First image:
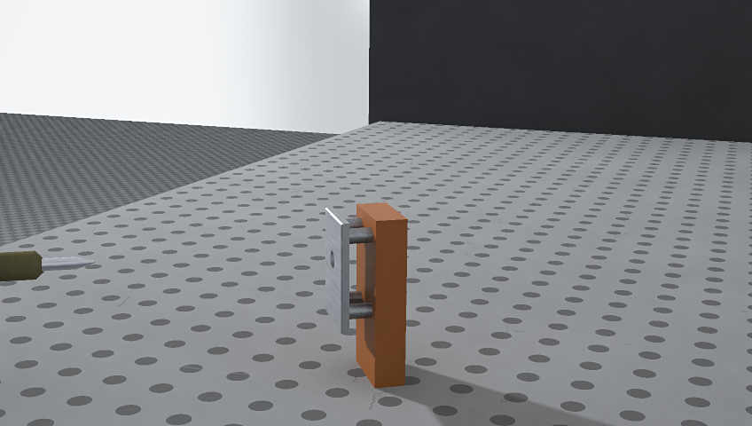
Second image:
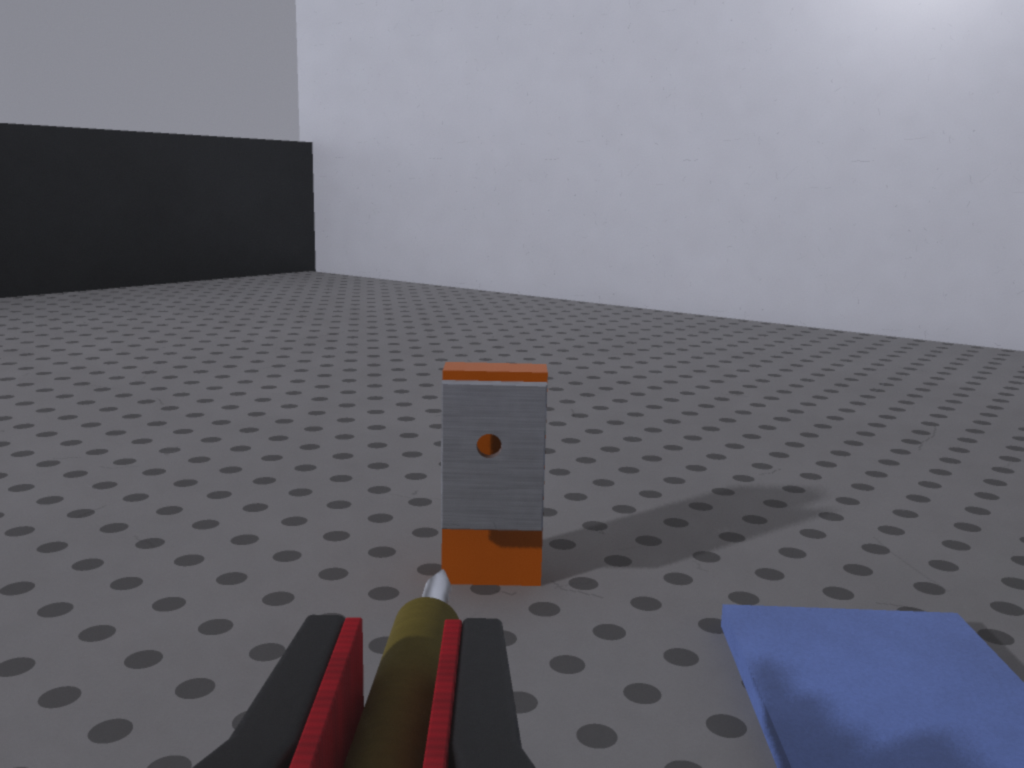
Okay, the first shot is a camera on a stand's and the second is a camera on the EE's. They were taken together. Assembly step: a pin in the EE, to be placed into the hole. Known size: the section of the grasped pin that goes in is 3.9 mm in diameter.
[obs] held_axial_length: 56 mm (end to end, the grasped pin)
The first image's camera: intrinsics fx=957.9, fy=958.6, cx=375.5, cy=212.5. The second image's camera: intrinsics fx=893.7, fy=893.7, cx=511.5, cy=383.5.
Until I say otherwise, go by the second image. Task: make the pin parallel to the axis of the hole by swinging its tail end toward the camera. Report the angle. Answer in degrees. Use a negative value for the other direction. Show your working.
If it were straight, the pin would be seen about 25° from end-on
It's seen about 26° from end-on
Its tail end leans 26 - 25 = 1° away from the camera, so its tip points toward the camera
=> 1
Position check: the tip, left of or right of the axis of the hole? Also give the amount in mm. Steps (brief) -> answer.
Tip at [442, 571], hole at [489, 446]
Gap along the axis ≈ 74.6 mm
Pushed straight in, it lands at [466, 435]
Its miss has a component of 23.7 px left
Scale that way ≈ 4.27 px/mm
Offset = 23.7 / 4.27 = 5.6 mm
=> 5.6 mm left
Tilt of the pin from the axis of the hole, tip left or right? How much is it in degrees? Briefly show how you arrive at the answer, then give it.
Tip at [442, 571]
30 mm back along its center line: [413, 677]
If it were straight, that would be at [424, 677]
The difference has a component of 10.3 px left
At about 8.35 px/mm, that's 10.3 / 8.35 = 1.2 mm
Its tail end leans asin(1.2 / 30) = 2° that way, so its tip points right
=> 2° right
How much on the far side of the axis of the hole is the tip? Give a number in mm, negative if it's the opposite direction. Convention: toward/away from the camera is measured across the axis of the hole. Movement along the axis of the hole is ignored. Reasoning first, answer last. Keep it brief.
The second image: tip at [442, 571], hole at [489, 446]
The first image: tip at [95, 262], hole at [332, 259]
Let g be the gap along the axis, d the offset away from the second image's camera, and s the offset to the right in the second image
s ≈ -5.5 mm
In the second image it looks 19.5 mm out along the axis: 0.29 g + 0.96 d + 0.04 s = 19.5
In the first image it looks 73.9 mm out along the axis: 0.98 g + 0.08 d - 0.19 s = 73.9
Solving: g = 74.5 mm, d = -2.0 mm
=> -2.0
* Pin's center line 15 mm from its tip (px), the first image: [44, 264]
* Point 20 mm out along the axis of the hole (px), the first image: [271, 263]
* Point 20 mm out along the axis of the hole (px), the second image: [486, 473]
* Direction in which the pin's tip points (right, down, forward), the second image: [0.04, -0.22, 0.97]
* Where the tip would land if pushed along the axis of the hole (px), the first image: [328, 248]
